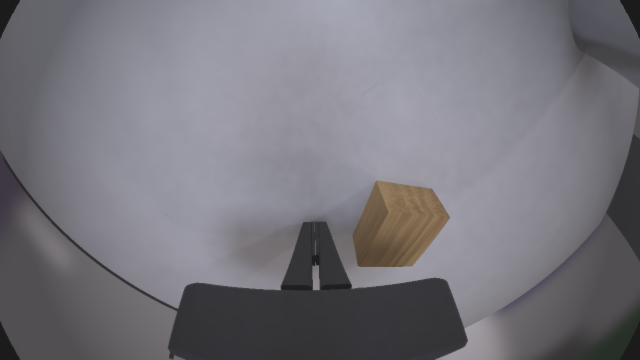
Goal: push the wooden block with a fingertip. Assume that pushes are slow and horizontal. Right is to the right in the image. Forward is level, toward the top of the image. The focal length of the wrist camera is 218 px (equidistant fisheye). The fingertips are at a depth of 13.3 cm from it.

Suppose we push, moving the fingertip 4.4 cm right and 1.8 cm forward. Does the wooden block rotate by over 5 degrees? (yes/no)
yes
